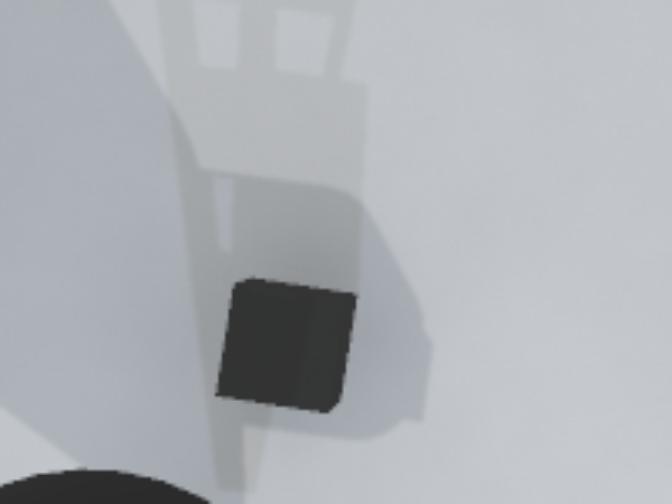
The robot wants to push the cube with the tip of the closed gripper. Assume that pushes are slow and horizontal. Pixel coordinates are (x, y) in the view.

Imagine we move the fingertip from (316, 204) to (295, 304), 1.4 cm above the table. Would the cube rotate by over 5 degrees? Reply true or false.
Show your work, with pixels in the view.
In the view, it goes mostly down.
The center of mass is at (288, 343).
The push's line passes through the center of mass.
Pushing down, through the center of mass, slides it with almost no turn.
Answer: false
